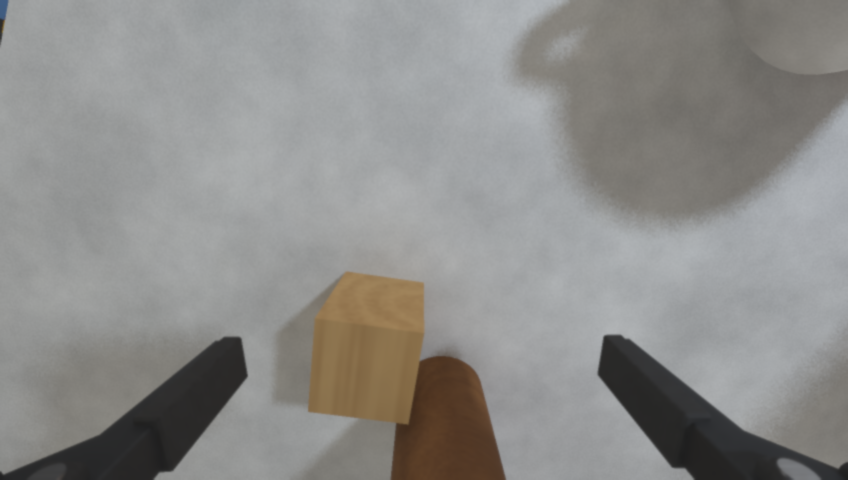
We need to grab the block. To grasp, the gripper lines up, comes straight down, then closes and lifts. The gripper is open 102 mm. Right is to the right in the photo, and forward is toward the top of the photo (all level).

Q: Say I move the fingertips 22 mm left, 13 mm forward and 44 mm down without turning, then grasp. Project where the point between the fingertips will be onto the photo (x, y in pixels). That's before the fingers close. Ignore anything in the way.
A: (370, 262)

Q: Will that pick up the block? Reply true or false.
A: false
